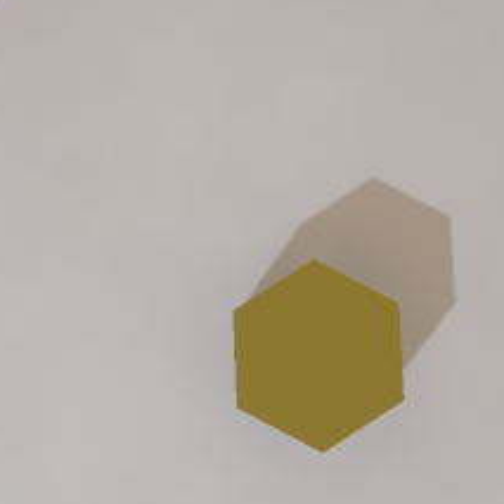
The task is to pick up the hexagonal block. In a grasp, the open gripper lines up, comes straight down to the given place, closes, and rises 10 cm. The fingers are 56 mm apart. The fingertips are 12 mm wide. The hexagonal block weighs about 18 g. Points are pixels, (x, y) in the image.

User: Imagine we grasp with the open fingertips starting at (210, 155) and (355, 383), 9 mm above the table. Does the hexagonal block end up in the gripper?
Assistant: No
